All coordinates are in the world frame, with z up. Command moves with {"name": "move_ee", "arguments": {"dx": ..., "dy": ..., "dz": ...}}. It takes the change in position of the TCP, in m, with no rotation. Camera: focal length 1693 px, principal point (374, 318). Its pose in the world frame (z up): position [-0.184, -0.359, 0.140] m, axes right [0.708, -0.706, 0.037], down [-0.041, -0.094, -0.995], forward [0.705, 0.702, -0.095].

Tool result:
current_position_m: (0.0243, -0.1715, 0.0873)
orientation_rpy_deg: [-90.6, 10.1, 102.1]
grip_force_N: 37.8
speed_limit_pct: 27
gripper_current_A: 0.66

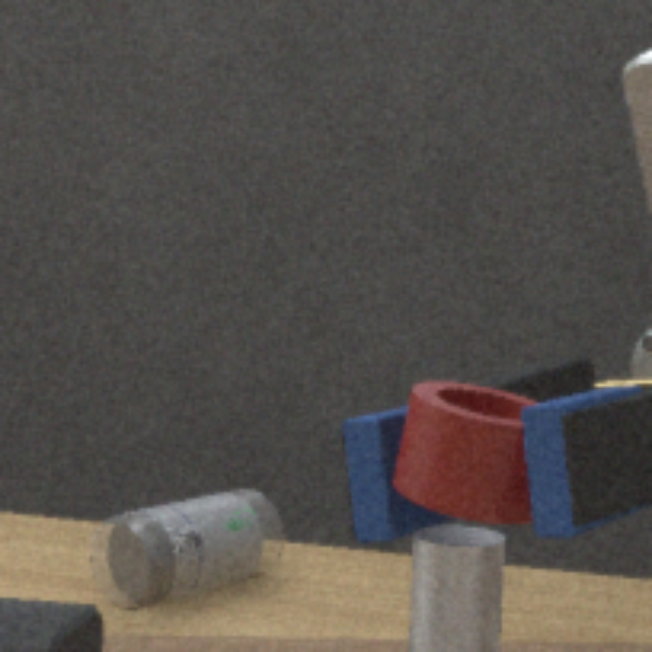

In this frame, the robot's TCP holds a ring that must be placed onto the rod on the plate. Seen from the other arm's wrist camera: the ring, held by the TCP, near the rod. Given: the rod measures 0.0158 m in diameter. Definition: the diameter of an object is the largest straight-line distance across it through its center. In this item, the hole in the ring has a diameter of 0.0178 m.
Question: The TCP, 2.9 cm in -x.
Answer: {"name": "move_ee", "arguments": {"dx": -0.0290, "dy": 0.0000, "dz": 0.0000}}
